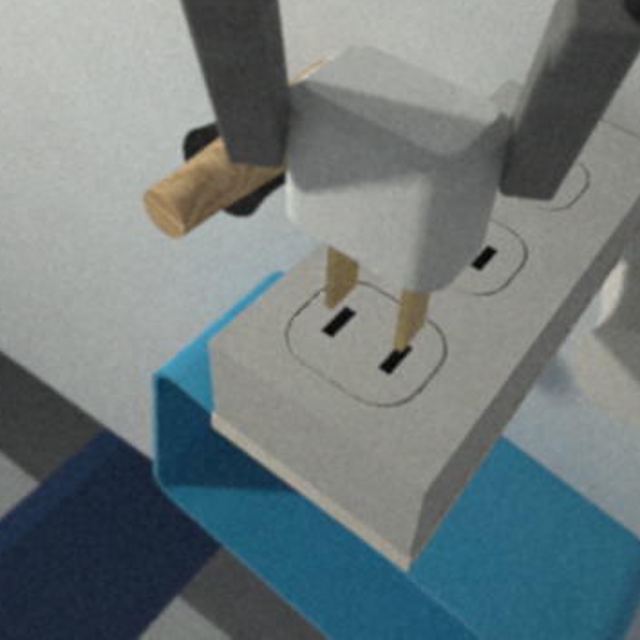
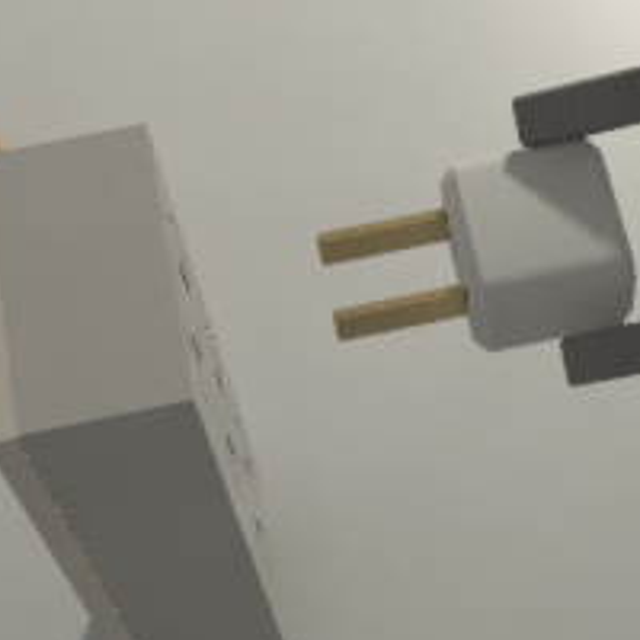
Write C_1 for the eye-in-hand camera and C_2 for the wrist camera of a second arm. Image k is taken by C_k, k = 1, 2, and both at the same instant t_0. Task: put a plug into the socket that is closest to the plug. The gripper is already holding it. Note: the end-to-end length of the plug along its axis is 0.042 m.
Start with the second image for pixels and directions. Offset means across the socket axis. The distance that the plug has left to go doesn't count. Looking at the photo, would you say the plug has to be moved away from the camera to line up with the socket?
Yes
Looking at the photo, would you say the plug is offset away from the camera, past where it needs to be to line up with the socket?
No
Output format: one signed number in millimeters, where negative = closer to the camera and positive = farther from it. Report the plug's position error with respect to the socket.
-10.8
